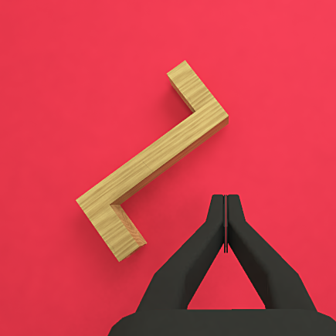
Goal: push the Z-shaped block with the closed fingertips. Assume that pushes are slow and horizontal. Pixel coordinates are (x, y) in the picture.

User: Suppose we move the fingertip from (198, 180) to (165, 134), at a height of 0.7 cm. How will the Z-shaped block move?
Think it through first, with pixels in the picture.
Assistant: In the picture, it goes mostly up.
The center of mass is at (156, 159).
The push's line passes right of the center of mass.
Pushing up, right of the center of mass, turns it counterclockwise.
Answer: It slides, and turns counterclockwise by about 20° (seen from above).
